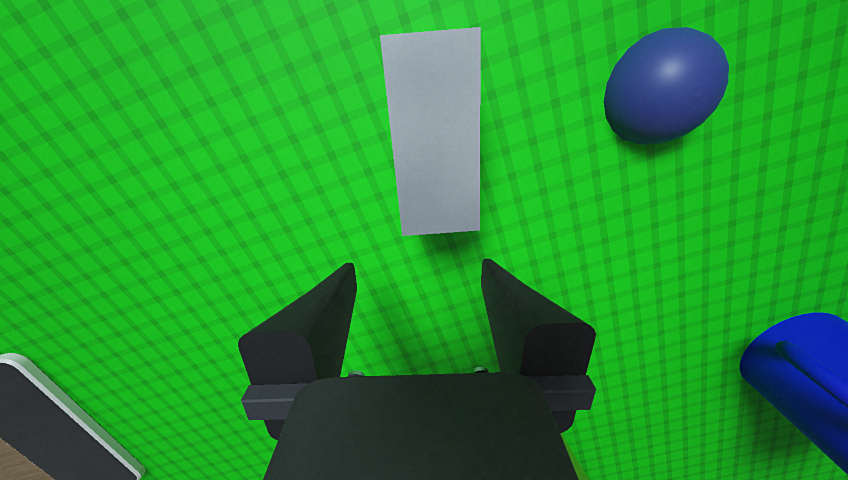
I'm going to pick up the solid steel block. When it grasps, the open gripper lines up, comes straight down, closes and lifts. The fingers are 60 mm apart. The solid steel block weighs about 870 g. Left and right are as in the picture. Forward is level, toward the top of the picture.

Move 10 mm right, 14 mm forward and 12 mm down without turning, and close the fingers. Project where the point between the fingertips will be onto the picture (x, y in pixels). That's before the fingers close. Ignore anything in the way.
[439, 236]

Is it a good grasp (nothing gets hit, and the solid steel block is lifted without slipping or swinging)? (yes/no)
no

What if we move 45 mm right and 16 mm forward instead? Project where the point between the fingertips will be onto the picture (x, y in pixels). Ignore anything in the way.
[515, 244]

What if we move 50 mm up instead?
[419, 352]

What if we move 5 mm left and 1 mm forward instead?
[407, 273]

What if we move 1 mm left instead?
[416, 274]

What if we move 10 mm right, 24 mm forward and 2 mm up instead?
[439, 231]

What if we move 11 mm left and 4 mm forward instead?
[396, 267]
